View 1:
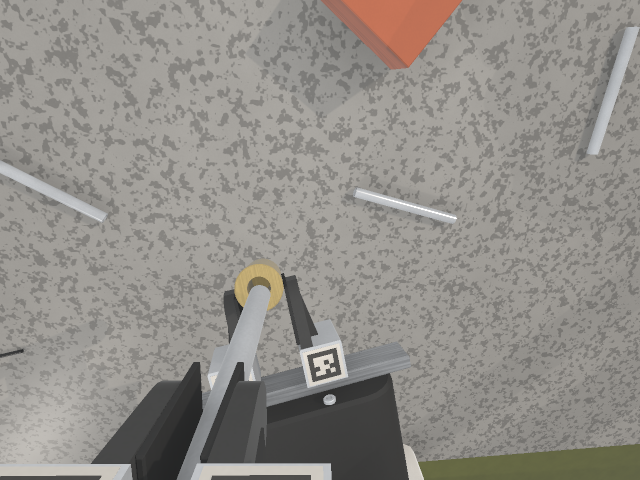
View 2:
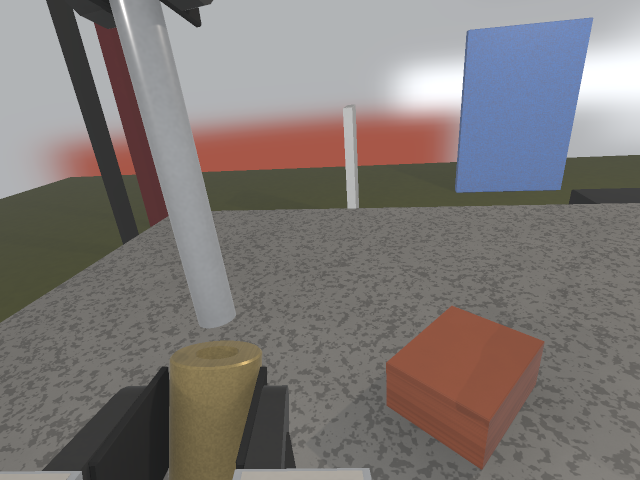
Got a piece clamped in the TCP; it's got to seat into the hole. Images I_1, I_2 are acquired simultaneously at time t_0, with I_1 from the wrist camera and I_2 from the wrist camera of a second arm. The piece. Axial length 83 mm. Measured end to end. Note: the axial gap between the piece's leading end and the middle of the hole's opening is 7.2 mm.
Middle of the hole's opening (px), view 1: (259, 288)
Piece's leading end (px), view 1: (259, 294)
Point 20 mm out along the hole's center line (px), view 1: (256, 296)
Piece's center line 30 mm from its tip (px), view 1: (244, 343)
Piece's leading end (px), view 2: (217, 318)
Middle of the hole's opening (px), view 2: (217, 352)
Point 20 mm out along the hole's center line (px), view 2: (218, 254)
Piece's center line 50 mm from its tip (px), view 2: (146, 44)
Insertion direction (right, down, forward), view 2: [-0.01, 1.00, 0.00]
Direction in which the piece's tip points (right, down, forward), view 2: [0.15, 0.95, 0.28]
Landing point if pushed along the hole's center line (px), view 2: (217, 354)
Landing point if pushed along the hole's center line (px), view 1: (260, 291)
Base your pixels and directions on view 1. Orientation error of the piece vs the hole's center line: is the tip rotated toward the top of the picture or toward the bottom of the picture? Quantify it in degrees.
Up, 18 degrees
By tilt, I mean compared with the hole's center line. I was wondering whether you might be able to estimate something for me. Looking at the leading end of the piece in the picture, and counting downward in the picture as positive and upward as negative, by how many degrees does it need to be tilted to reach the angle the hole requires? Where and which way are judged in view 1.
+18°
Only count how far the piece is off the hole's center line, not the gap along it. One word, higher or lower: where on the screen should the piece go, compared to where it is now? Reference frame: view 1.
higher
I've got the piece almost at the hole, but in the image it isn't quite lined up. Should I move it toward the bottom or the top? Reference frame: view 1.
top
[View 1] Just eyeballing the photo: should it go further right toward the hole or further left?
It should go further left.
